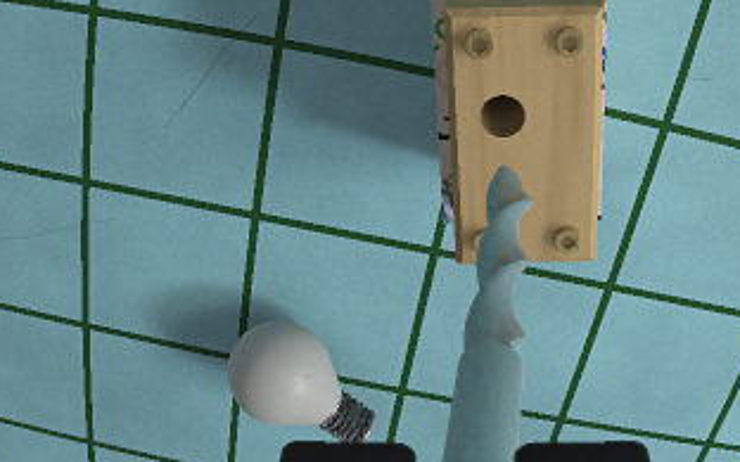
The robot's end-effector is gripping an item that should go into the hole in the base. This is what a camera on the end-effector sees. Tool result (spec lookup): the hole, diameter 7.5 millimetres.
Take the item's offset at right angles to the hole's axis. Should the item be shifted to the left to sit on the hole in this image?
Yes

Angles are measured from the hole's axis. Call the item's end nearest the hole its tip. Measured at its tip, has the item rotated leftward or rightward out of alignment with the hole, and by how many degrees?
Rightward, 4°

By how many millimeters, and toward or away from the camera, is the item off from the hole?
3 mm away from the camera.

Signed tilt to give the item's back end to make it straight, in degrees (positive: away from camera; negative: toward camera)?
+2°

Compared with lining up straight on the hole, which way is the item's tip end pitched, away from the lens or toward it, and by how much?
Away from the lens, 2°
